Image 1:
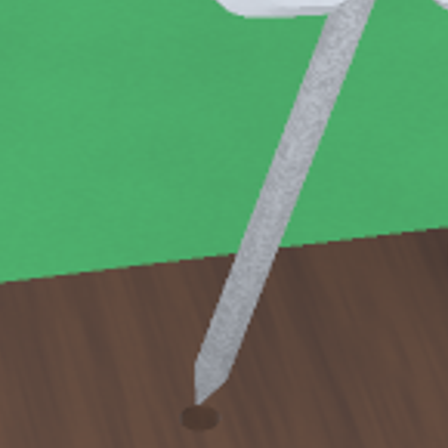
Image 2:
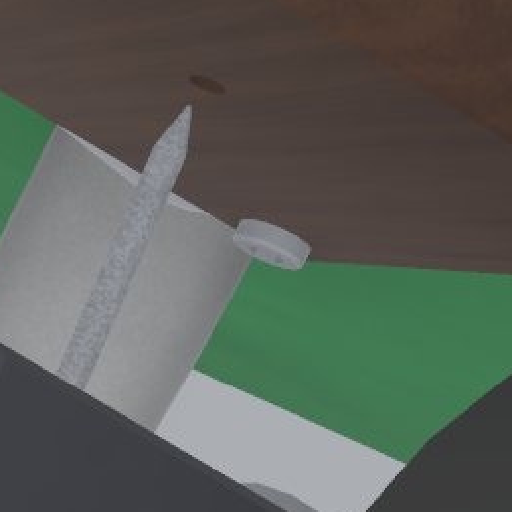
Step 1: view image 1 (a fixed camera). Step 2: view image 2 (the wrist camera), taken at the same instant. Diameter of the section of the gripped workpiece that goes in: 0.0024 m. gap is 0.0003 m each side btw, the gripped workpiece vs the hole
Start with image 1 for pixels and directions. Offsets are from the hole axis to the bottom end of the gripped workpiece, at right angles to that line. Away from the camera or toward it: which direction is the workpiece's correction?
Away from the camera.
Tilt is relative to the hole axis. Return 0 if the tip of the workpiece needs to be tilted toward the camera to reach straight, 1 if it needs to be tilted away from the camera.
0
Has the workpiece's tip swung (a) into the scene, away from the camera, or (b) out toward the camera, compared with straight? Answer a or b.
a
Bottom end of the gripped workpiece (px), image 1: (198, 403)
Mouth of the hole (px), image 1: (199, 418)
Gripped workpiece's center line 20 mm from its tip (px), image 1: (272, 212)
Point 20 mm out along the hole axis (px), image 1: (197, 178)
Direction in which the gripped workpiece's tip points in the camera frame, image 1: [-0.12, 0.61, 0.78]
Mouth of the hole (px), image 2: (207, 84)
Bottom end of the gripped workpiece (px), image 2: (189, 105)
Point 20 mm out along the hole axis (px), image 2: (80, 329)
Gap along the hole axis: 1.8 mm
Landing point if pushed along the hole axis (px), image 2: (200, 84)
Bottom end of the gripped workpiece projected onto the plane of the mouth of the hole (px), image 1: (199, 423)
